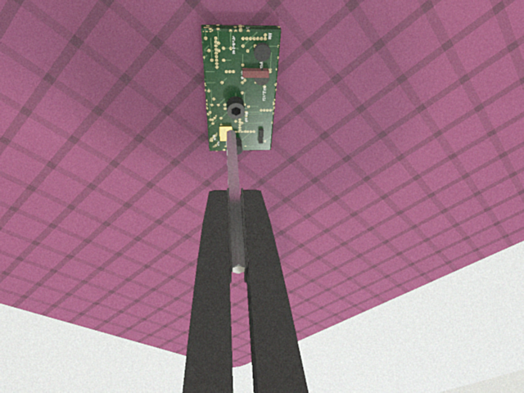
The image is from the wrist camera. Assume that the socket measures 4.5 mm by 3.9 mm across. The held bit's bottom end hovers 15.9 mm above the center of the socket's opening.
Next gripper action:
Shift the held bit 2.8 mm right. Then guide it straight in.
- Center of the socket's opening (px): [236, 111]
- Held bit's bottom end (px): [230, 133]
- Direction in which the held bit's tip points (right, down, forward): [-0.09, -0.69, 0.72]
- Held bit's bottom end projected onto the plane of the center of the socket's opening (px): [229, 111]
